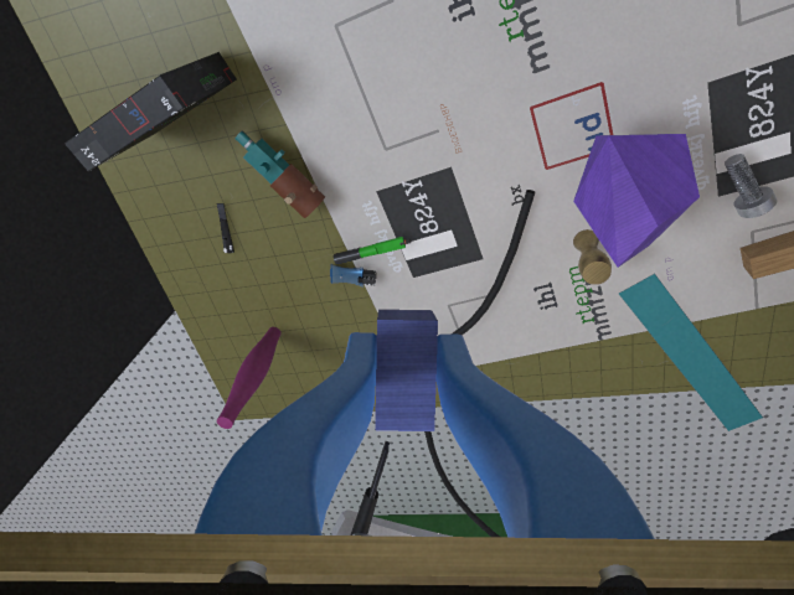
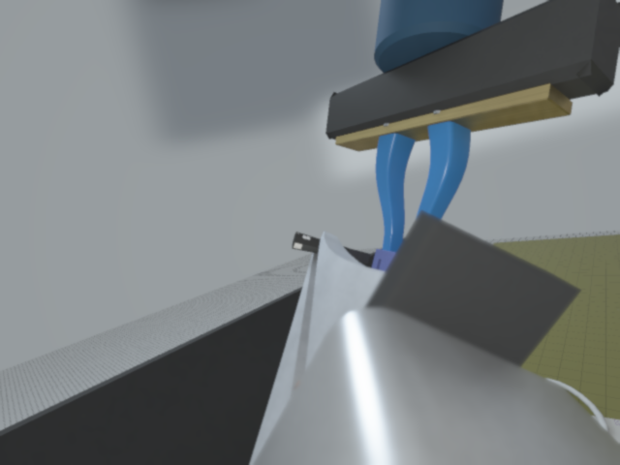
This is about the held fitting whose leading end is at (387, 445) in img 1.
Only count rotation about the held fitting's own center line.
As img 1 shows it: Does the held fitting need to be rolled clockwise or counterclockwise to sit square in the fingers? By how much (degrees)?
21 deg counterclockwise

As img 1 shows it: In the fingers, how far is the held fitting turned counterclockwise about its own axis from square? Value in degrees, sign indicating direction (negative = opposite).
-21
